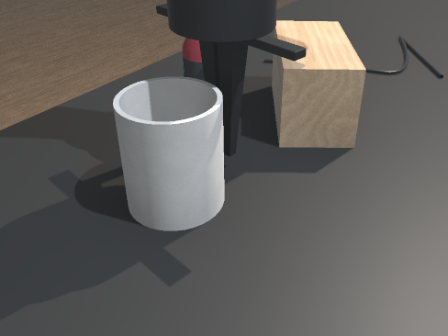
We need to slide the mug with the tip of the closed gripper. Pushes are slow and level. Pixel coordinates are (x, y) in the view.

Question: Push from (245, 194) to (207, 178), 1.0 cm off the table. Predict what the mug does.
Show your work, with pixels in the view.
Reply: In the view, it goes mostly left.
The center of mass is at (170, 153). Projected to the push's height, it's at (173, 183).
The push's line passes above the center of mass.
Pushing left, above the center of mass, turns it counterclockwise.
Answer: It slides, and turns counterclockwise by about 25° (seen from above).
